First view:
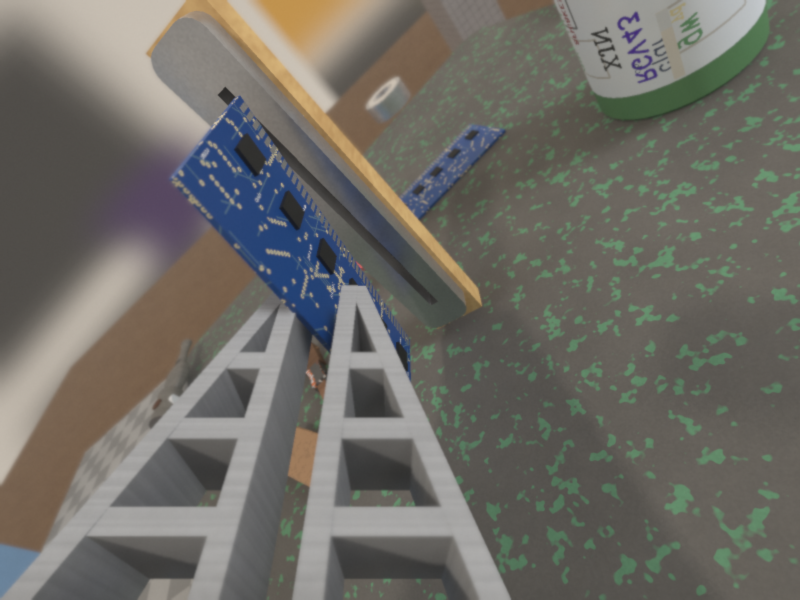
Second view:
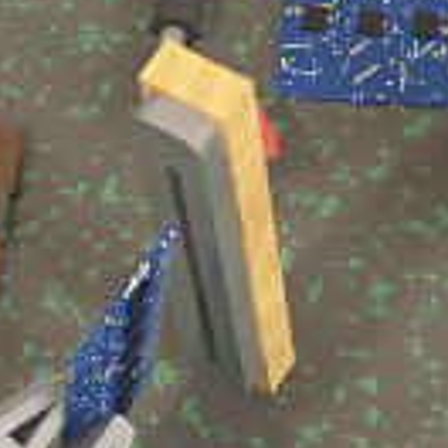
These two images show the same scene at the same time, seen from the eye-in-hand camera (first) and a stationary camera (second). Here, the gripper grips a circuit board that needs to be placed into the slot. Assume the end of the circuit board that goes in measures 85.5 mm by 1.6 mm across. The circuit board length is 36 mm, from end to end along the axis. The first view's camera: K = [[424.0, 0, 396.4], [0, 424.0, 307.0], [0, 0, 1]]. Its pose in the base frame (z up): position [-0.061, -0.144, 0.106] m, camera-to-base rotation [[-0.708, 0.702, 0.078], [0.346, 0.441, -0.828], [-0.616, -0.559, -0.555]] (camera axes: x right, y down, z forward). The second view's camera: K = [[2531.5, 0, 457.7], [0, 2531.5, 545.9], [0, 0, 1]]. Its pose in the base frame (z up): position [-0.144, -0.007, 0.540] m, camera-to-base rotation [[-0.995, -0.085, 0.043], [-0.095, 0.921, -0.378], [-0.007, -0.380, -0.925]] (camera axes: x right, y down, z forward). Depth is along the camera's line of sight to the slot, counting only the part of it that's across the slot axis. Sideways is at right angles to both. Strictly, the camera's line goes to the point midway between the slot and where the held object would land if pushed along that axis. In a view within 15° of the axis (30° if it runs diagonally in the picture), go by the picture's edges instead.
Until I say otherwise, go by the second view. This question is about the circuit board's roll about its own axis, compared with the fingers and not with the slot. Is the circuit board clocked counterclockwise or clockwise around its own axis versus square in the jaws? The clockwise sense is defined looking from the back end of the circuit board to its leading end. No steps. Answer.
Counterclockwise
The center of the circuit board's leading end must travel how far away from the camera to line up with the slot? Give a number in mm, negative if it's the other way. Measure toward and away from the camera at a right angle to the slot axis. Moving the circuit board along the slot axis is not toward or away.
-1.9
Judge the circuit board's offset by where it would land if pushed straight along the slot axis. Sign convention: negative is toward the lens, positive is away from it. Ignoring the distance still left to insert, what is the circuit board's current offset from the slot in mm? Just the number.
1.9
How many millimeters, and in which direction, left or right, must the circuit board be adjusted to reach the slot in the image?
2.1 mm, right
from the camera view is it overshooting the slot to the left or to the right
to the left
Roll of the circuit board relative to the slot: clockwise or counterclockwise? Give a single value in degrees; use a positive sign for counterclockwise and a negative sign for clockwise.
-12
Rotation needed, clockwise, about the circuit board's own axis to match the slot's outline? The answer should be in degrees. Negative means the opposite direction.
-12
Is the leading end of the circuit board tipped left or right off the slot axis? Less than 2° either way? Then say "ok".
ok
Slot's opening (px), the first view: (349, 218)
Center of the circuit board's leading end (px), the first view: (341, 245)
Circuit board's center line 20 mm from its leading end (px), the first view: (334, 294)
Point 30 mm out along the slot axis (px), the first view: (340, 287)
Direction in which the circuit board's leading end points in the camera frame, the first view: [0.00, -0.69, 0.72]
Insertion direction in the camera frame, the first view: [-0.01, -0.70, 0.72]
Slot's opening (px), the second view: (195, 274)
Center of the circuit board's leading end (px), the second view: (160, 306)
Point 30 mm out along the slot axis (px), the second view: (118, 383)
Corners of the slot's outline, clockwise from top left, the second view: (166, 167), (179, 174), (220, 366), (209, 360)
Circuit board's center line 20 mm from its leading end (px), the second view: (107, 378)
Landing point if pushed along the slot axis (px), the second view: (185, 270)
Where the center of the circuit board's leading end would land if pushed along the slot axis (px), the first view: (344, 225)
